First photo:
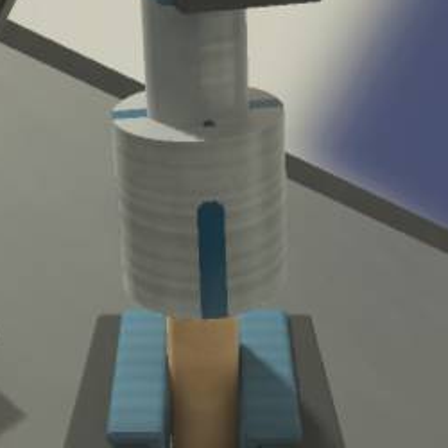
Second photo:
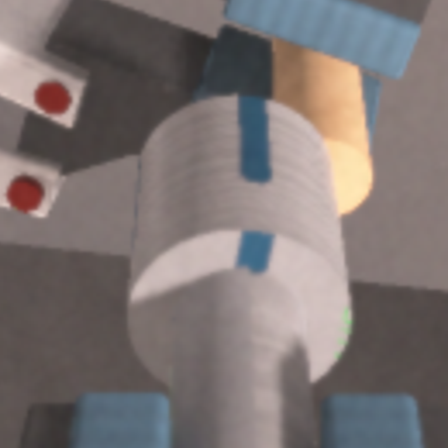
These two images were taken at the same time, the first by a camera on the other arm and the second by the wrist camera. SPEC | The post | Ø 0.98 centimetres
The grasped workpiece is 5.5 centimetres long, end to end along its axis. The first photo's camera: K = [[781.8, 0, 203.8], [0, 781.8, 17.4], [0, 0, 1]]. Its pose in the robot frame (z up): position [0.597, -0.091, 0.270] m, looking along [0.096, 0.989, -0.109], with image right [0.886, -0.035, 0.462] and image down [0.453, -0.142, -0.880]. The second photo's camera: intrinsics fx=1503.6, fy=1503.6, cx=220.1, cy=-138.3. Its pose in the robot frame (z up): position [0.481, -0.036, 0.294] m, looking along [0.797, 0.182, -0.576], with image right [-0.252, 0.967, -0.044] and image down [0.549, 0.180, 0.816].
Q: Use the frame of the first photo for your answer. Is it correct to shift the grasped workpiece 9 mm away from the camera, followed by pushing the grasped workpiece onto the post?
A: Yes. It's already straight, so go ahead.
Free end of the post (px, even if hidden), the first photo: [200, 249]
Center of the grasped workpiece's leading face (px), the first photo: [204, 272]
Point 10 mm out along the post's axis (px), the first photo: [198, 181]
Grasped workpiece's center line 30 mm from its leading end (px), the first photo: [194, 34]
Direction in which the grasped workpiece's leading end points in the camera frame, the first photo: [0.04, 0.97, 0.22]
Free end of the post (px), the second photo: [324, 179]
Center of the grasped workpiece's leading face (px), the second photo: [235, 176]
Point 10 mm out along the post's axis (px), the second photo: [329, 242]
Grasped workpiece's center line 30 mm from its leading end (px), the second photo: [241, 394]
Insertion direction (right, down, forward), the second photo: [0.01, -0.43, 0.90]
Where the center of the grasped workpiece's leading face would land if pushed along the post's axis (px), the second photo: [235, 162]
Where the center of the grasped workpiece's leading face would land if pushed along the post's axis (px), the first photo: [205, 290]
